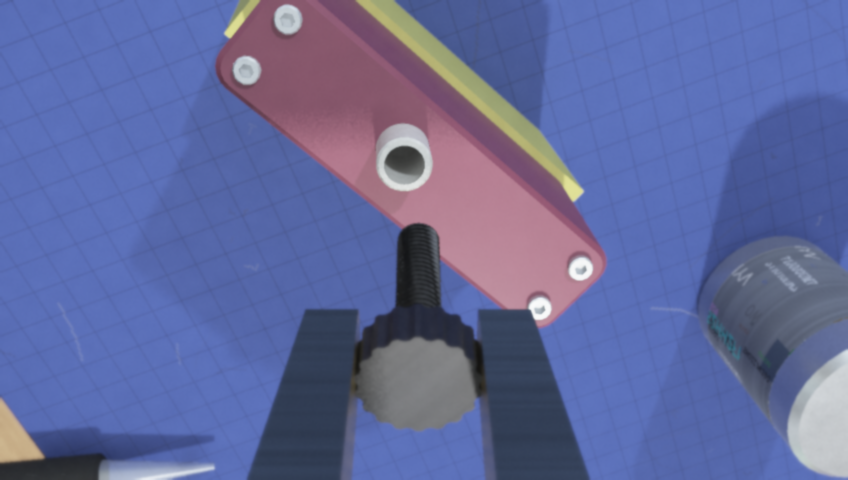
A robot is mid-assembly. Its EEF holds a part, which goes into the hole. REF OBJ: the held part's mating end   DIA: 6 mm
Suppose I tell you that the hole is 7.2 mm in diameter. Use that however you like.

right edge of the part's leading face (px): (439, 237)
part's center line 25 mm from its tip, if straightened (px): (430, 327)
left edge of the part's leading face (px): (397, 241)
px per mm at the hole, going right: 5.7

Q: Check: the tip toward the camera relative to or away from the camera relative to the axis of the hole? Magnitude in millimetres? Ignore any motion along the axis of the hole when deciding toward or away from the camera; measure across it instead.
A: 0 mm
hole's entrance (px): (404, 165)
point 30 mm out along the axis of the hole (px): (412, 231)
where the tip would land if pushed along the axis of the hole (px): (408, 166)
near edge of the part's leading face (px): (415, 222)
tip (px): (418, 239)
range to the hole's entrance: 14.7 cm
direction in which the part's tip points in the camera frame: [0.00, -0.56, 0.83]

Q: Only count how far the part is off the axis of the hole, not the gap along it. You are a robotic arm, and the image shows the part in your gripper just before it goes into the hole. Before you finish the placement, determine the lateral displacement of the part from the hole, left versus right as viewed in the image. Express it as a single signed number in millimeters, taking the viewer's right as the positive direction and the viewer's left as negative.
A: +1 mm

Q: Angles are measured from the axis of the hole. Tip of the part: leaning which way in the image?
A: Right
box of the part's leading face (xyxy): [397, 222, 439, 256]
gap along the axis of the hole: 32 mm

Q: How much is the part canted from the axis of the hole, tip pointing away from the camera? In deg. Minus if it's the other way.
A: -10.7

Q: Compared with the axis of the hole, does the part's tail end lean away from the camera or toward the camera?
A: away
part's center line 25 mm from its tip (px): (418, 361)
